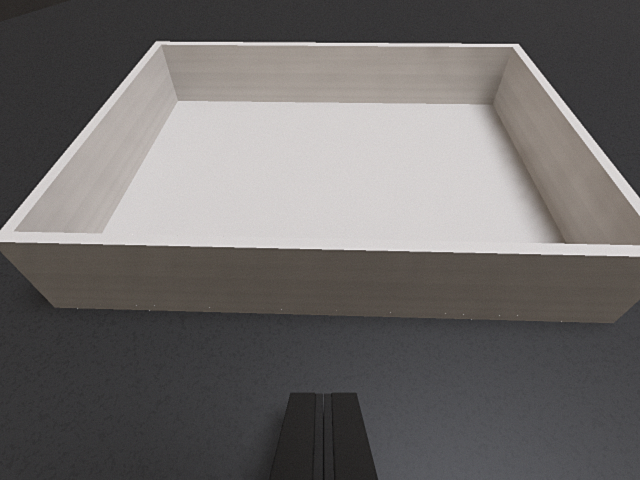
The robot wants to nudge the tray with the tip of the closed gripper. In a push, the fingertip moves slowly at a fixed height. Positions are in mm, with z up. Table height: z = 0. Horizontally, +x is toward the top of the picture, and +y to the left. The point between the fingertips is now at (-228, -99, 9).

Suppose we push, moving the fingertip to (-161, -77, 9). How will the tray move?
It slides, and turns clockwise by about 10° (seen from above).

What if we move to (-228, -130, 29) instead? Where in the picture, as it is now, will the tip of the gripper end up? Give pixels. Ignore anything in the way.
(464, 387)

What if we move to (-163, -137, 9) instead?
(424, 234)

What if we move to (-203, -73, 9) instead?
(235, 332)
